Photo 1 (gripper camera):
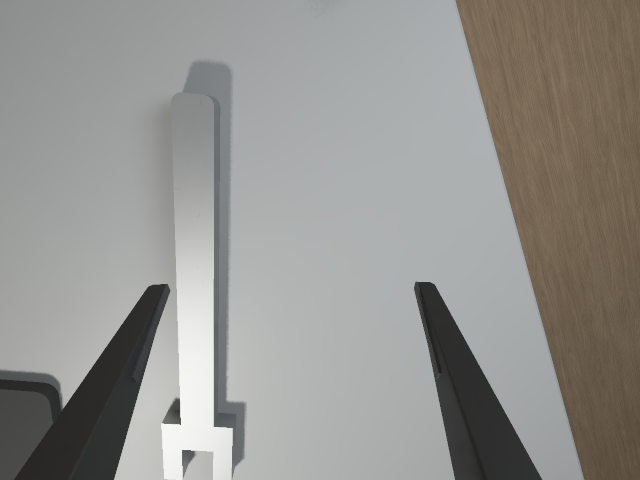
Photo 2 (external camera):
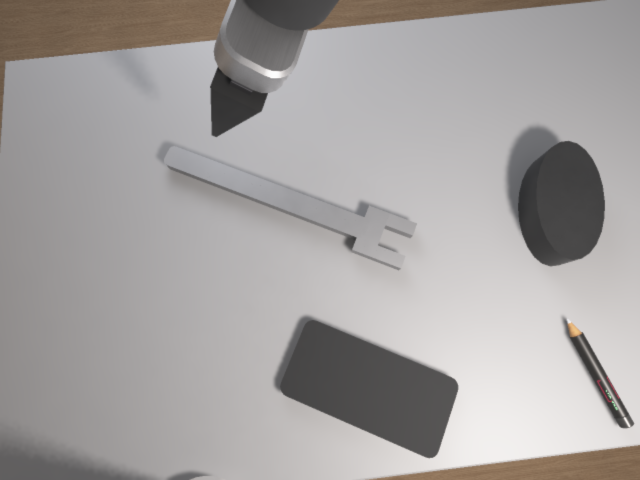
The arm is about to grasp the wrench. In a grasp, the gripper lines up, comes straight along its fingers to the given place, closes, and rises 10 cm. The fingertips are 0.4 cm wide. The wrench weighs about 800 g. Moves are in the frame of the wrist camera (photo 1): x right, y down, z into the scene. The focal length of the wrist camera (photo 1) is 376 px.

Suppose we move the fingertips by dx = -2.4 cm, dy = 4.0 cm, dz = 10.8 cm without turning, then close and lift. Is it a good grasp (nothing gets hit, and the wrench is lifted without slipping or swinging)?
No.
